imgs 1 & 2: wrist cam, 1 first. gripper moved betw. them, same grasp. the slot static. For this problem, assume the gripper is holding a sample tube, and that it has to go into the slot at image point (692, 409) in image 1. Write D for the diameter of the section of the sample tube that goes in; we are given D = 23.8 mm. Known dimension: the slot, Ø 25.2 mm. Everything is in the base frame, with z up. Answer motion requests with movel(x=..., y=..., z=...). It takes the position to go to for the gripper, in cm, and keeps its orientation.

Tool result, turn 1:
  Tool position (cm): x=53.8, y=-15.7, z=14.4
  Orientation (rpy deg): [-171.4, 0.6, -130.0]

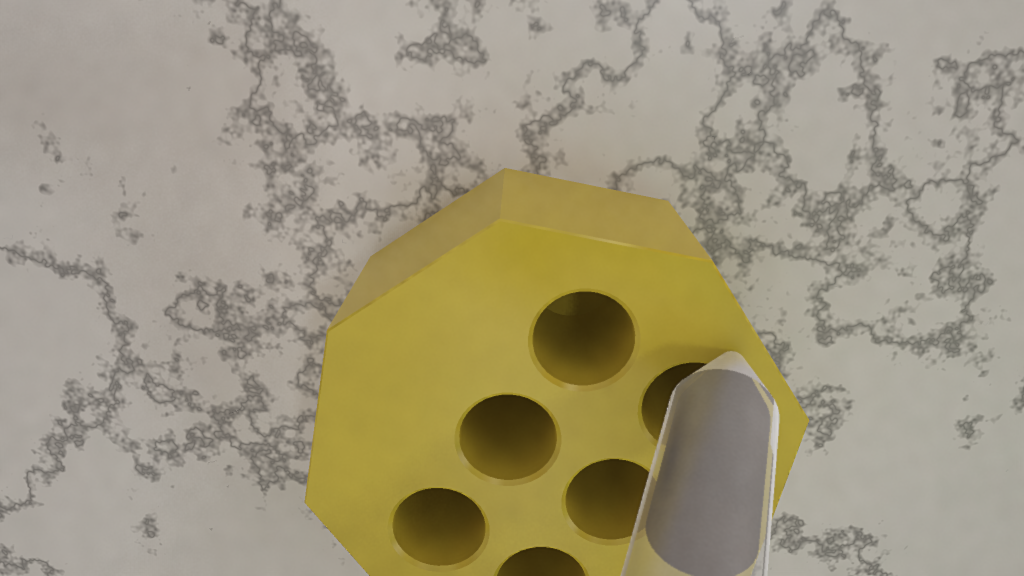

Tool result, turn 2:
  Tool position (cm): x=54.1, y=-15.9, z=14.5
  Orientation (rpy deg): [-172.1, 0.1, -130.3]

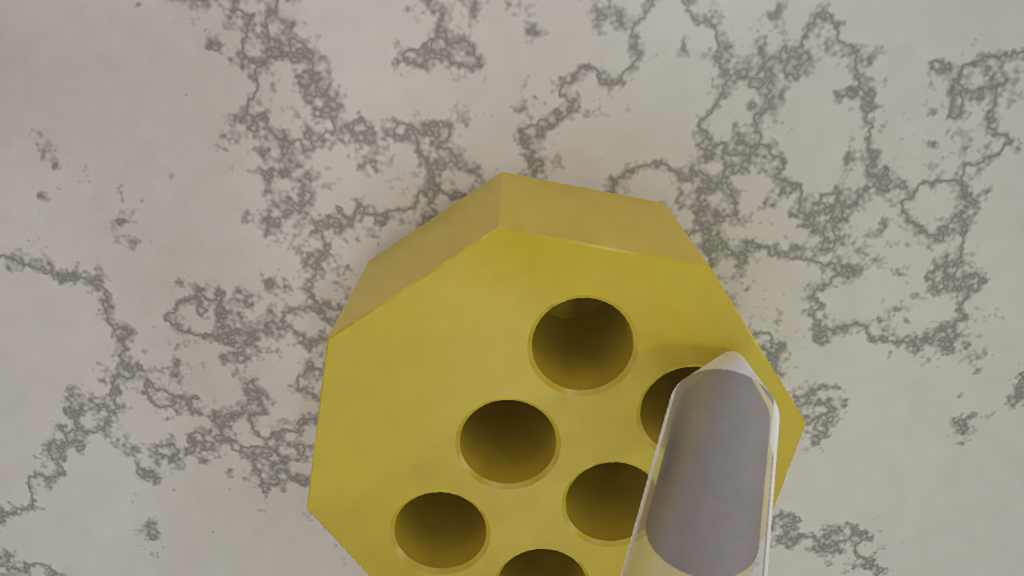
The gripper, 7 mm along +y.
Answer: movel(x=54.1, y=-15.2, z=14.5)
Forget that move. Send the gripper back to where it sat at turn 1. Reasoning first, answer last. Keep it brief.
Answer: Now at x=54.1, y=-15.9, z=14.5
Move by x=-0.3, y=0.2, z=-0.1
x: 54.1 - 0.3 = 53.8
y: -15.9 + 0.2 = -15.7
z: 14.5 - 0.1 = 14.4
So: movel(x=53.8, y=-15.7, z=14.4)
